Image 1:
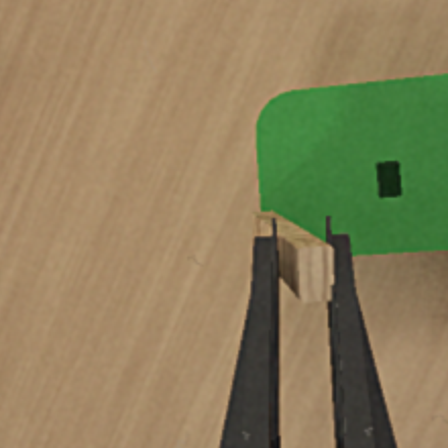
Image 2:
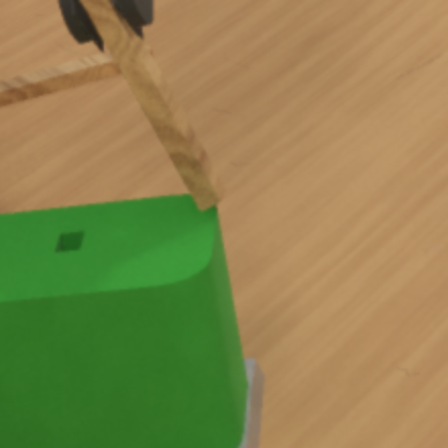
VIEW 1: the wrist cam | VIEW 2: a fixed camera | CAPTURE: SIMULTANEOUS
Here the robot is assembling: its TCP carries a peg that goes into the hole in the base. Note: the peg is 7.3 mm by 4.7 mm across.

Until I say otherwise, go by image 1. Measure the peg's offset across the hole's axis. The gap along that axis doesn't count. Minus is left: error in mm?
-26.2 mm

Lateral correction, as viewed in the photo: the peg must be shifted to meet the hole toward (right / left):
Right

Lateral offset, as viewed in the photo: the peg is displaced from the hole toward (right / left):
Left

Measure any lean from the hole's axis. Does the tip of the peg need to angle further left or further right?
Further right

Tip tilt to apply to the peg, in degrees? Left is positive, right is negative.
-21°

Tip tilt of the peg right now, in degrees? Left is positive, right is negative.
+21°

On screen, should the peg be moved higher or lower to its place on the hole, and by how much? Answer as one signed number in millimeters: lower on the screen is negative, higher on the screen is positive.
+10.3 mm

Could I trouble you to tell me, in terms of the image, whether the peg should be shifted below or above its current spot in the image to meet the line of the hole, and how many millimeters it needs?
Above, 10.3 mm

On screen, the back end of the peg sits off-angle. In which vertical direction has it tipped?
Down

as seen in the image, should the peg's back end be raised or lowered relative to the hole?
it should be raised.
